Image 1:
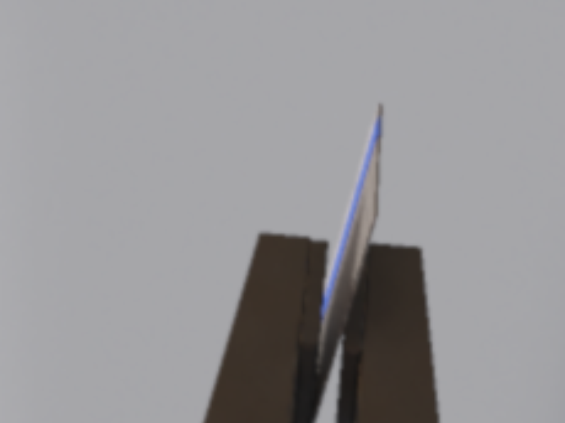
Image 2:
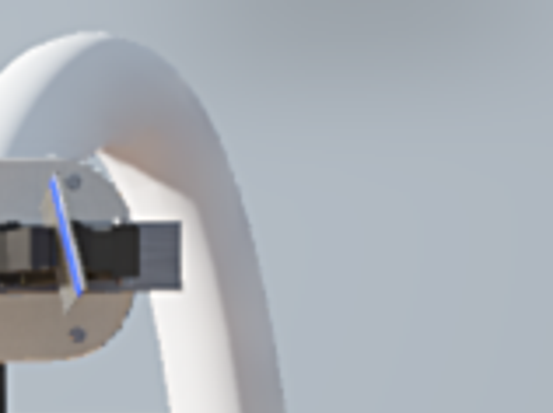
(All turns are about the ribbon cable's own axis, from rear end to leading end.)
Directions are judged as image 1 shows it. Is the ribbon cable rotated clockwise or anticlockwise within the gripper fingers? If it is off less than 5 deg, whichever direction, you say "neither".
Clockwise

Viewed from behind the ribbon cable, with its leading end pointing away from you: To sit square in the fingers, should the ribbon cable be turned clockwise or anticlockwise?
Anticlockwise
